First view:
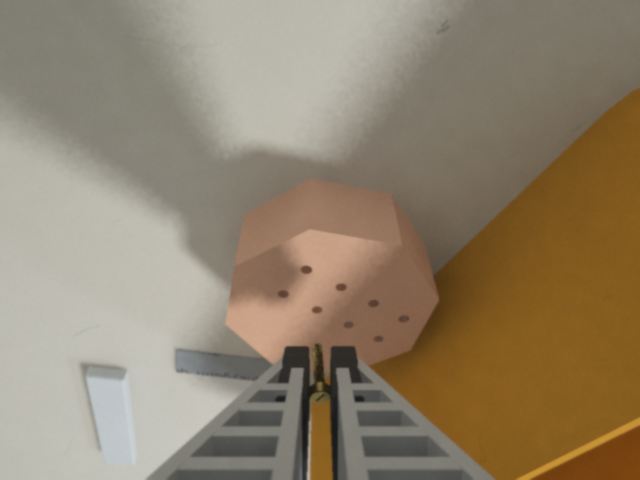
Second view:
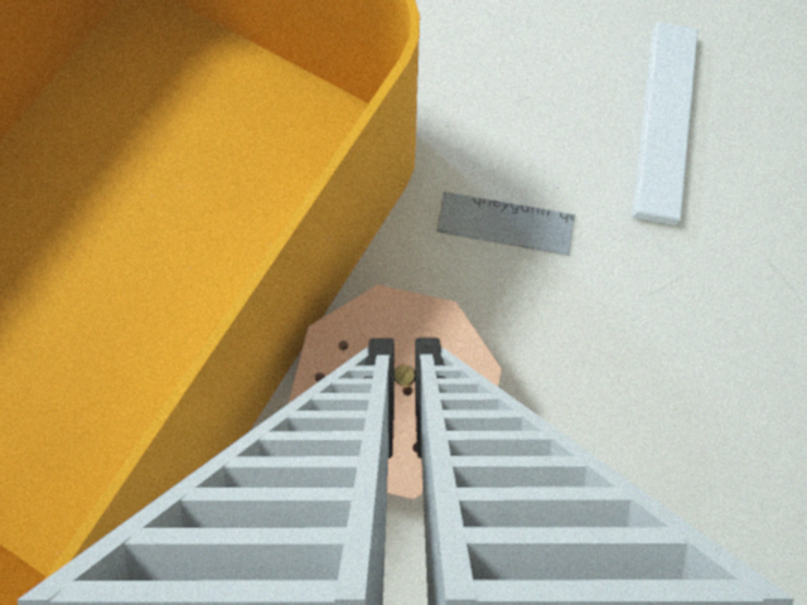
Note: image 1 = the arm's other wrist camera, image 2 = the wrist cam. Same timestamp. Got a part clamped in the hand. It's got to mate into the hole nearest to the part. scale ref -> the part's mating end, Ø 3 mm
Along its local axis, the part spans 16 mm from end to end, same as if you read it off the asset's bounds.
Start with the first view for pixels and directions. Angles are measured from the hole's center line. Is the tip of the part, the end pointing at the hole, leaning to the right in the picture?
No
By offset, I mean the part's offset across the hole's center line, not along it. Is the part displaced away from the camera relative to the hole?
Yes
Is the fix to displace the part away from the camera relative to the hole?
No
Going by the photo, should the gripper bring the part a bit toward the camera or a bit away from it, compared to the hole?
A bit toward the camera, 0.6 mm.
